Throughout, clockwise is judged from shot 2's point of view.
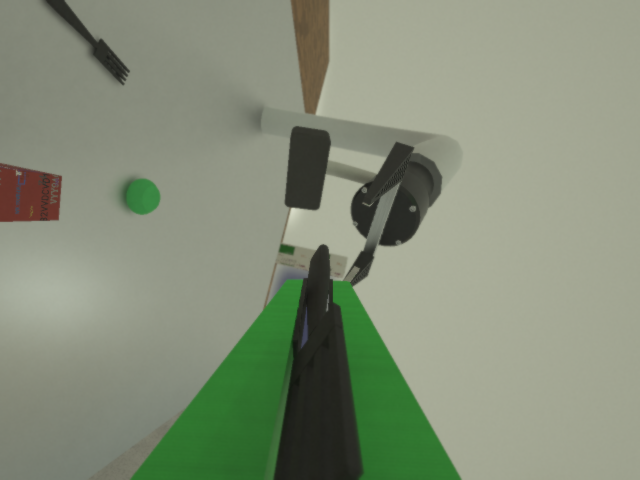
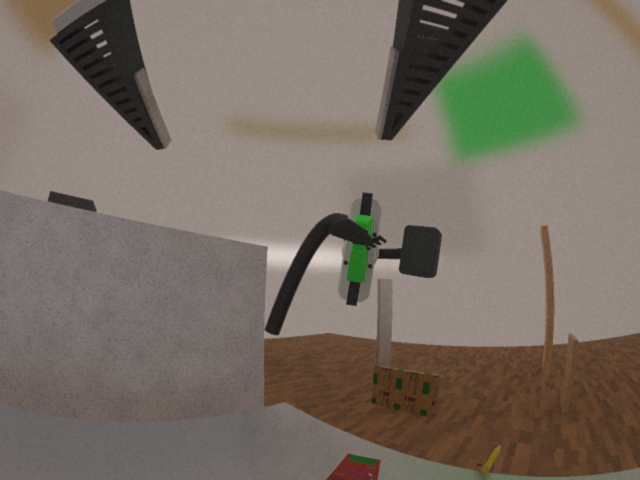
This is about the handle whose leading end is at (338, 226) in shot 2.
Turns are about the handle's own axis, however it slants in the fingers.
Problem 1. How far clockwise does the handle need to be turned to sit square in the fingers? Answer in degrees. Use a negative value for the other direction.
31
